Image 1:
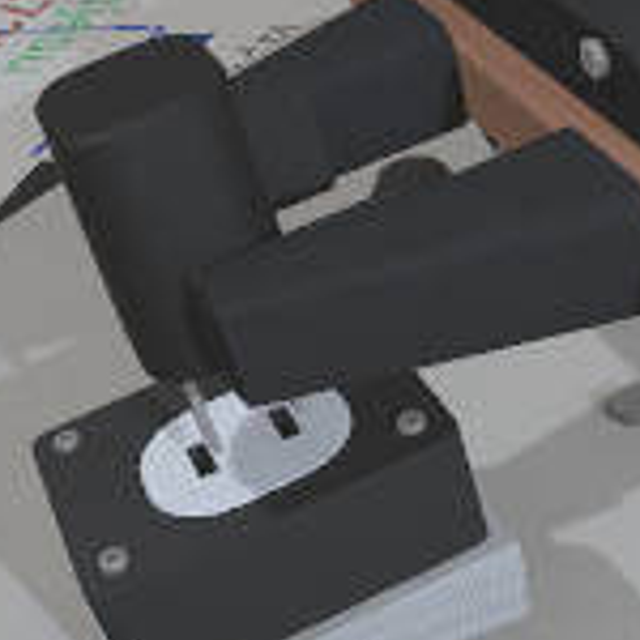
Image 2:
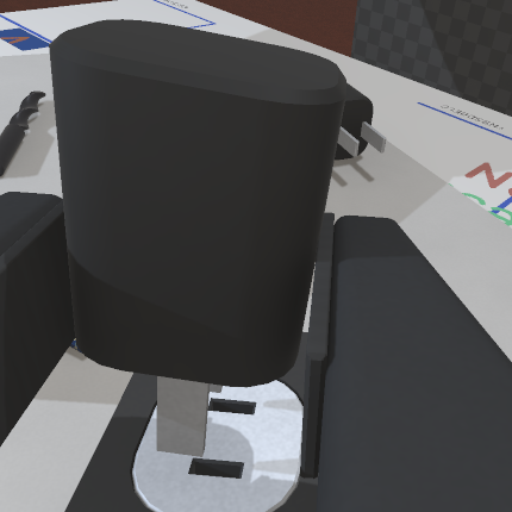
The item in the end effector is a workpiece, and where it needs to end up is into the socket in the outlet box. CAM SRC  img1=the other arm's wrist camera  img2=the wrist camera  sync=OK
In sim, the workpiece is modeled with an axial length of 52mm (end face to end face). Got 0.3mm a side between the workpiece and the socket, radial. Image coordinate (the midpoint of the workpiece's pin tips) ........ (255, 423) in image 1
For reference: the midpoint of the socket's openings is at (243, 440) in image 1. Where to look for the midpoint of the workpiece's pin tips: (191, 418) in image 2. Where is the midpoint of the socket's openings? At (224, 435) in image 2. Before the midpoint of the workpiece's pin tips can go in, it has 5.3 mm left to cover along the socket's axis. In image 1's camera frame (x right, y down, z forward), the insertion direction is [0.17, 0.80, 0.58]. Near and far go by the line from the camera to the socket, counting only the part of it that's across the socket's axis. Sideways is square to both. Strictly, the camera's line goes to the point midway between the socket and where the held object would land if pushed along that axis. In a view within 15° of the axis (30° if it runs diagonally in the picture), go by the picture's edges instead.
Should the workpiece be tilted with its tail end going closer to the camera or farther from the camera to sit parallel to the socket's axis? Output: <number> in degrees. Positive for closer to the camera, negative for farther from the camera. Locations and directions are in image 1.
4
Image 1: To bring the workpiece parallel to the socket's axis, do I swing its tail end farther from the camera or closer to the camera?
closer
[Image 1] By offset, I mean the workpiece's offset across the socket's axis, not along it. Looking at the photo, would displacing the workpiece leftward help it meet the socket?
Yes
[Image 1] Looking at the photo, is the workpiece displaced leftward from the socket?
No
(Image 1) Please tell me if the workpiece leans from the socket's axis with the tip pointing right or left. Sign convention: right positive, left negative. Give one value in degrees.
1
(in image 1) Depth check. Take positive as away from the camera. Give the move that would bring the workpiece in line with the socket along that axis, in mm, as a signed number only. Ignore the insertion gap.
+4.3
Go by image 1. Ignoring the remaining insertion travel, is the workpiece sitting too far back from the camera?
No.
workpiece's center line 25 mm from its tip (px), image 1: (194, 269)
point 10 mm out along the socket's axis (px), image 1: (221, 386)
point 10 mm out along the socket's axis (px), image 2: (225, 388)
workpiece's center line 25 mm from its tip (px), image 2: (200, 276)
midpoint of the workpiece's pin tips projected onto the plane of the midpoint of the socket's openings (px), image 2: (192, 442)
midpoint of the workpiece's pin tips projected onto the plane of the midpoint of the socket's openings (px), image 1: (266, 452)
